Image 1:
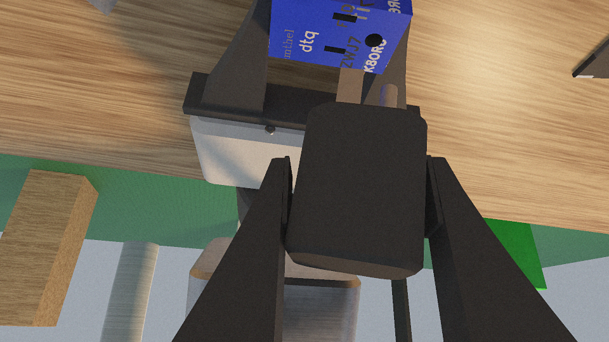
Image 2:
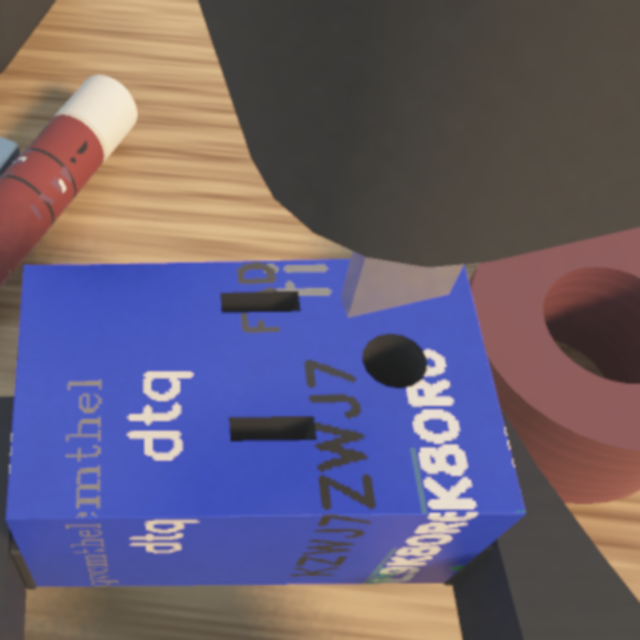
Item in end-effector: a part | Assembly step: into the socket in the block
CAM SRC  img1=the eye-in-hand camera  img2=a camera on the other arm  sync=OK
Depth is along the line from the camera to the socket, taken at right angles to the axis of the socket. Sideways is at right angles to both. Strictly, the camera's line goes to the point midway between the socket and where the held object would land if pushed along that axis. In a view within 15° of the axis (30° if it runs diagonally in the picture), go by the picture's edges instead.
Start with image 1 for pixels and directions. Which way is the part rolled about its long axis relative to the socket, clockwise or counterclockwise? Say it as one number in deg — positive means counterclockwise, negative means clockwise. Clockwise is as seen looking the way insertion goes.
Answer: 11
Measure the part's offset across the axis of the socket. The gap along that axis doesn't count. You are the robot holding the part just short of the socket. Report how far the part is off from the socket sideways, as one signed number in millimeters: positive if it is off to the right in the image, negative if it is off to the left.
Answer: +3.7 mm
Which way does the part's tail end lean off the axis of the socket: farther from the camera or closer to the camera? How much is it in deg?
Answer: Farther, 3 degrees
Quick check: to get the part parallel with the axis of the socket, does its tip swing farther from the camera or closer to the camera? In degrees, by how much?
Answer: Farther, 3 degrees
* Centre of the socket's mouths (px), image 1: (355, 37)
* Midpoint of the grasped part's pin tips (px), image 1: (368, 85)
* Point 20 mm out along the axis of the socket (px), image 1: (355, 87)
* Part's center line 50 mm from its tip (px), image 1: (348, 262)
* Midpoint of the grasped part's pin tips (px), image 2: (438, 199)
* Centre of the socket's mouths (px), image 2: (325, 361)
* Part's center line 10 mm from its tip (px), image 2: (484, 82)
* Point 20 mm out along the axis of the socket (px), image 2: (386, 199)
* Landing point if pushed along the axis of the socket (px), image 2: (367, 354)
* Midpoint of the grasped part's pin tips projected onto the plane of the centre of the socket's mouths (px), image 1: (367, 37)
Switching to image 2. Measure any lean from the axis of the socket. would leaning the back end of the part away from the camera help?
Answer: yes
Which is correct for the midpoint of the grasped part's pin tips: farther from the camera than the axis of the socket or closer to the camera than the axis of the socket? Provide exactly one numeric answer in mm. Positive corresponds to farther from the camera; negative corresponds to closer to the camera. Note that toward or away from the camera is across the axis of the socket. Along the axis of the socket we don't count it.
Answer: 2.2
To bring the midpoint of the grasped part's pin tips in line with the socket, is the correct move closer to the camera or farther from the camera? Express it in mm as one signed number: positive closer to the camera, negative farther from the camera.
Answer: 2.2
